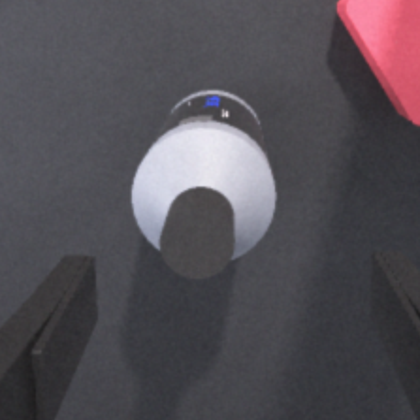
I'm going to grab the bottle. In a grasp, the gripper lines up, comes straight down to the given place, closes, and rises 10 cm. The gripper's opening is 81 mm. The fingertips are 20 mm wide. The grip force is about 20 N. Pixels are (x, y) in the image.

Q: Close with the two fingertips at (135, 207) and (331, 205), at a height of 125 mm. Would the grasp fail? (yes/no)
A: no
